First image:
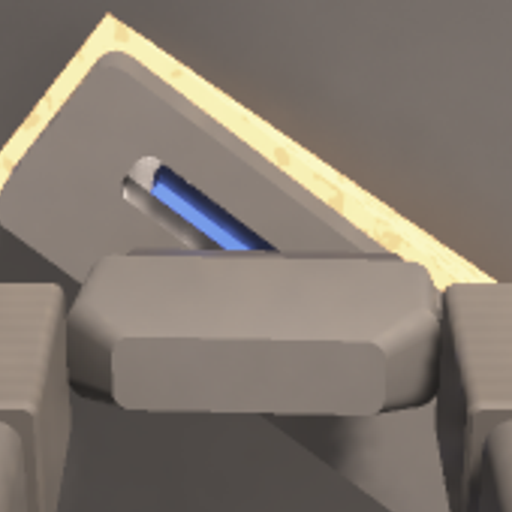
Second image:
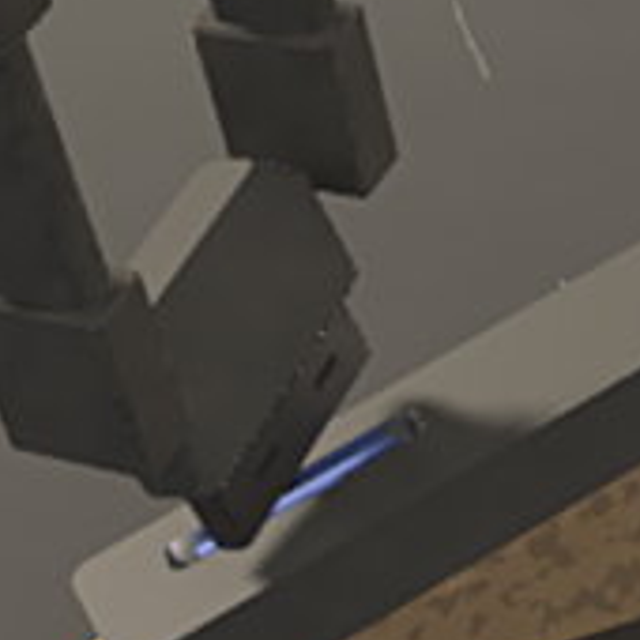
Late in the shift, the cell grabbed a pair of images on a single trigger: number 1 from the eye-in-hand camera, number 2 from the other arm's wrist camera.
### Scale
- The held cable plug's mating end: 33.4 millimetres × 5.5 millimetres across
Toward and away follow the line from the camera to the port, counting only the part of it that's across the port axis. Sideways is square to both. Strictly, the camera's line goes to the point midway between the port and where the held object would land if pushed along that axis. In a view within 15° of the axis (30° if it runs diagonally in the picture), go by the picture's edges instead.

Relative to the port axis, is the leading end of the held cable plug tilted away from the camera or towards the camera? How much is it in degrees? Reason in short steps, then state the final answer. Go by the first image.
Leading end at (265, 272)
30 mm back along its center line: (249, 367)
If it were straight, that would be at (274, 362)
The difference has a component of 3.0 px away from the camera
At about 9.53 px/mm, that's 3.0 / 9.53 = 0.3 mm
Its back end leans asin(0.3 / 30) = 1° that way, so its leading end points towards the camera
Final answer: 1 degree towards
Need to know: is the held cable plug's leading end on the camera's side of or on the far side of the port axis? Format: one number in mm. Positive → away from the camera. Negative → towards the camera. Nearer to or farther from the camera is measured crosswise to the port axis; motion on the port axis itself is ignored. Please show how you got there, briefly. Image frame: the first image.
The first image: leading end at (265, 272), port at (242, 254)
The second image: leading end at (296, 447), port at (294, 489)
Let g be the gap along the axis, d the offset away from the first image's camera, and s the offset to the right in the first image
s ≈ 2.6 mm
In the first image it looks 2.2 mm out along the axis: 0.29 g + 0.96 d - 0.02 s = 2.2
In the second image it looks 4.2 mm out along the axis: 0.85 g - 0.36 d + 0.39 s = 4.2
Solving: g = 4.2 mm, d = 1.1 mm
Final answer: 1.1
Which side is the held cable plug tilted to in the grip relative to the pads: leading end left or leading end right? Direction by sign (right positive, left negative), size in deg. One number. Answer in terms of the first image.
4
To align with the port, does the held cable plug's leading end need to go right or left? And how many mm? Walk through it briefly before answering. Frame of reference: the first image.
Leading end at (265, 272), port at (242, 254)
Gap along the axis ≈ 4.3 mm
Pushed straight in, it lands at (264, 261)
Its miss has a component of 21.3 px right
Scale that way ≈ 8.26 px/mm
Offset = 21.3 / 8.26 = 2.6 mm
Final answer: 2.6 mm left
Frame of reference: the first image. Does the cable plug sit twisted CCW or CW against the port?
It sits twisted 38° CCW.
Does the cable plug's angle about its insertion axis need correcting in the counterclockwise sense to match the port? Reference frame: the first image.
No.
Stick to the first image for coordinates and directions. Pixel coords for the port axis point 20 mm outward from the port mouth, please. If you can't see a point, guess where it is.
(245, 308)
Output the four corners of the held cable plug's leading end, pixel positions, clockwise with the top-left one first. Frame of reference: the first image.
(125, 247), (407, 252), (406, 297), (125, 291)
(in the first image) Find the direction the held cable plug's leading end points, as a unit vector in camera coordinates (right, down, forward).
[0.06, -0.19, 0.98]
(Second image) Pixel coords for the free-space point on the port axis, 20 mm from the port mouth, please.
(224, 356)
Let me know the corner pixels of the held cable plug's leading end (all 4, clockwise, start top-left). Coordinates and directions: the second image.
(341, 348), (377, 348), (248, 553), (210, 551)
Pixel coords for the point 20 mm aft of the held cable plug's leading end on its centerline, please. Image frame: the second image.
(221, 322)
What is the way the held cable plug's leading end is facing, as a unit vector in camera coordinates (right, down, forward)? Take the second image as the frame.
[0.37, 0.71, 0.60]
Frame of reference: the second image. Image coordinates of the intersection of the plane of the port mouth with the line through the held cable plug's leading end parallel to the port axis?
(310, 474)
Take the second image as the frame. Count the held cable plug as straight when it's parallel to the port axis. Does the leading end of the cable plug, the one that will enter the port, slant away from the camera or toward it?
away
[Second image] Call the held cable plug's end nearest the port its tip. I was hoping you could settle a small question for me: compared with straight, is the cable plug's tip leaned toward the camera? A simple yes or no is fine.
No
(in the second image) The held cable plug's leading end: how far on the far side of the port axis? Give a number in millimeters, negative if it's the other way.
1.1
